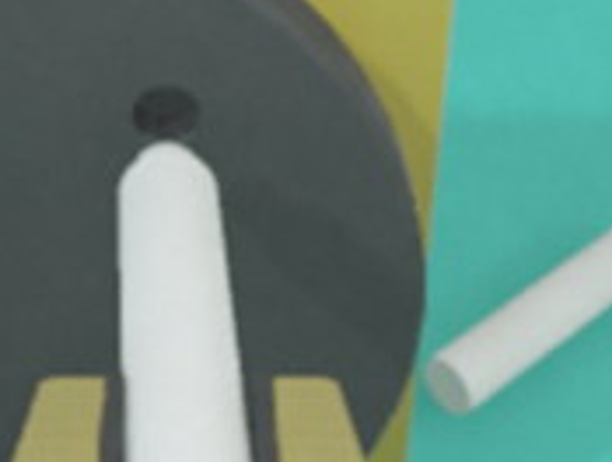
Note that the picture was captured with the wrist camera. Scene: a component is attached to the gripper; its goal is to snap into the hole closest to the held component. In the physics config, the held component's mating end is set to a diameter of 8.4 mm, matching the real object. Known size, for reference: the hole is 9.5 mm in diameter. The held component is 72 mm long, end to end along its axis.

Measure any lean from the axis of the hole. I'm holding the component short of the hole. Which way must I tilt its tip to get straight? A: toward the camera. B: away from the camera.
A
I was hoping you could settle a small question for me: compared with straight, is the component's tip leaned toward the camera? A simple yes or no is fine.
No
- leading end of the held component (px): (166, 170)
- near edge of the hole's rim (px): (166, 87)
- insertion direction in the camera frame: [-0.02, -0.48, 0.88]
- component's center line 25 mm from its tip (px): (174, 282)
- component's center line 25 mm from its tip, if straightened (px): (167, 307)
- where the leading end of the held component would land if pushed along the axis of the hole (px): (165, 124)
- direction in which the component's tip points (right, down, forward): [-0.05, -0.34, 0.94]
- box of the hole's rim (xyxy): [132, 87, 200, 142]
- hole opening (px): (166, 115)
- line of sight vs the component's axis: 31.2 deg
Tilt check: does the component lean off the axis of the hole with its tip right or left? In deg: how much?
1.9 deg left
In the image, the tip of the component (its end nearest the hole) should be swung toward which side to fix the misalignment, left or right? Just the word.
right
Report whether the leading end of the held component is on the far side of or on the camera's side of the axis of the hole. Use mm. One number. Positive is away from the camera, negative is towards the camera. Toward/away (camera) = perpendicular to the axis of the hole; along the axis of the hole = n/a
1.5
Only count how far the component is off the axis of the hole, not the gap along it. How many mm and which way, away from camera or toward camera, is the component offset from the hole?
1.5 mm away from the camera.
